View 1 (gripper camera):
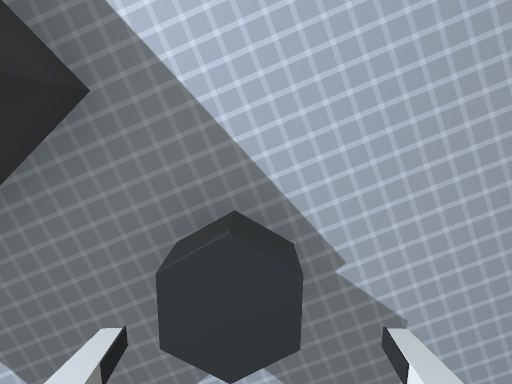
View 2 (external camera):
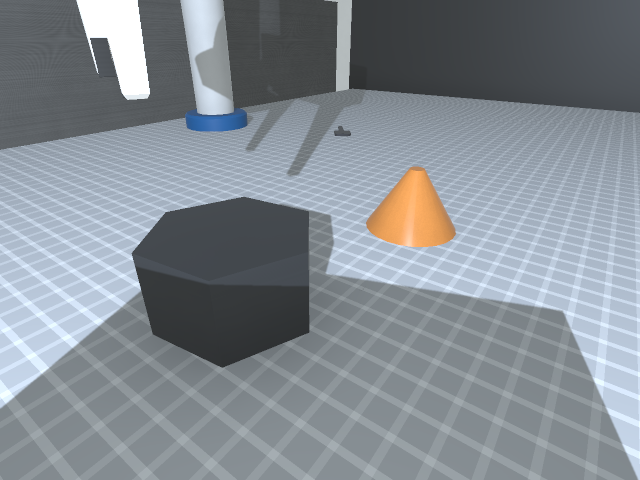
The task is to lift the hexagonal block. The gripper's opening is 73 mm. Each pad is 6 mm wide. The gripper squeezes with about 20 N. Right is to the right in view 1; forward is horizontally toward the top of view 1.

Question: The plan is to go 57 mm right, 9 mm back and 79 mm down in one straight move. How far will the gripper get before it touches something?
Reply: About 76 mm
